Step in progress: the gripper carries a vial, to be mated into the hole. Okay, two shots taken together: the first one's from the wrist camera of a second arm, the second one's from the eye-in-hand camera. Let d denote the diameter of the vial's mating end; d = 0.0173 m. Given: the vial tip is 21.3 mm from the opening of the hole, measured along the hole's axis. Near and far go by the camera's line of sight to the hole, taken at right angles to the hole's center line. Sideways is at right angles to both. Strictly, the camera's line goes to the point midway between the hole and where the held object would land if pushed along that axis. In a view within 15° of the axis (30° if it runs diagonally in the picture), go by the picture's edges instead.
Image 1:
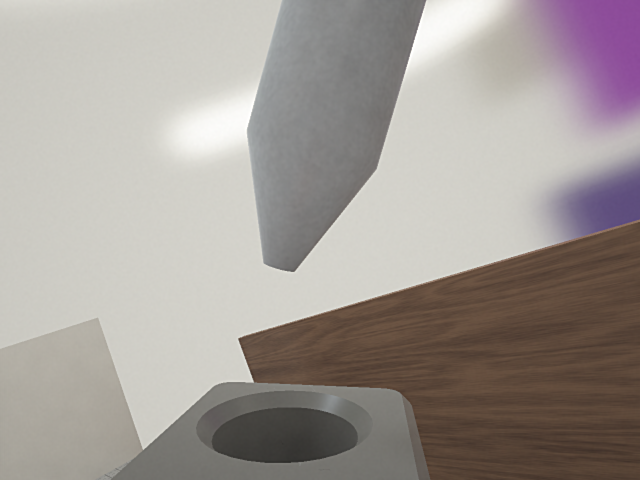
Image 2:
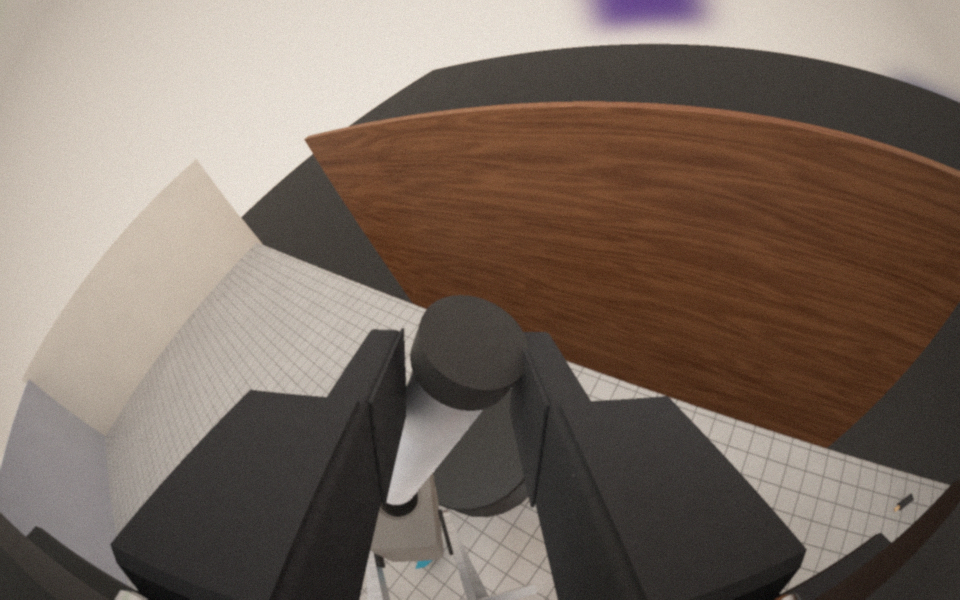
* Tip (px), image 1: (279, 266)
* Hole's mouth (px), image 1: (286, 419)
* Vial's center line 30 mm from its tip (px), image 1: (343, 40)
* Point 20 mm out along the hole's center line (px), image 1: (287, 275)
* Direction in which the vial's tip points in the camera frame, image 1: [-0.28, 0.96, 0.06]
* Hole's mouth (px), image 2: (397, 496)
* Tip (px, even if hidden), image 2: (390, 492)
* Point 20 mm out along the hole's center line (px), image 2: (391, 485)
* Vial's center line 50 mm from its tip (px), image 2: (409, 458)
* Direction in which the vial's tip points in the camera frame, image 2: [-0.33, 0.65, 0.68]
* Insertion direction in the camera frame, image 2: [-0.05, 0.69, 0.72]
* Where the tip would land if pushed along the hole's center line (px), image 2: (397, 503)
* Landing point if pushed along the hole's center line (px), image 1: (277, 430)

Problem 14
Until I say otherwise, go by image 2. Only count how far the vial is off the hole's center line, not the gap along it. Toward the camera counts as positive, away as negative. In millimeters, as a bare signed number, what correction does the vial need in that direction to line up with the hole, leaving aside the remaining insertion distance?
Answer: -2.9

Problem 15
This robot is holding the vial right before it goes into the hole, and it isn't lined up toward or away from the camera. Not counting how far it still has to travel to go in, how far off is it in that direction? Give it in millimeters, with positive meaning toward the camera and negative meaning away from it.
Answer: +2.9 mm

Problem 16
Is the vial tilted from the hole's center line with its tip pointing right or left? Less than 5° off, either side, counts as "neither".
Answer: Left

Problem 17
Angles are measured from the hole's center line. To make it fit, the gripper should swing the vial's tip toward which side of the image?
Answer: Right

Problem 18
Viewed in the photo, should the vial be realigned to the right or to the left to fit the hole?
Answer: Right

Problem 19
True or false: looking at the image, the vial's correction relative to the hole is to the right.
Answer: True

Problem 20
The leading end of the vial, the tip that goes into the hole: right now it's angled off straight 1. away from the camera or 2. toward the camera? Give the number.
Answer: 1

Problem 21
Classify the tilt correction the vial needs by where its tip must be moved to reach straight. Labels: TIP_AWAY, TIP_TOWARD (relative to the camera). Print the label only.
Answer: TIP_TOWARD

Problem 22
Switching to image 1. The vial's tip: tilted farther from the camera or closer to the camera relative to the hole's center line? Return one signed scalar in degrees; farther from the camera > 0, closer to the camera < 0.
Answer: 6
